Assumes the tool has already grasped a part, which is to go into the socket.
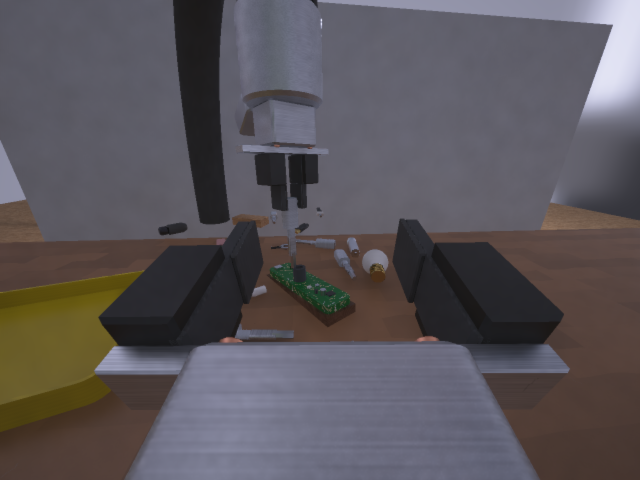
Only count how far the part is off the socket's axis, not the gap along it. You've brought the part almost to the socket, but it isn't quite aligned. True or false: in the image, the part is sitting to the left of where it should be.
True
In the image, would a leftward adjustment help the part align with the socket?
No
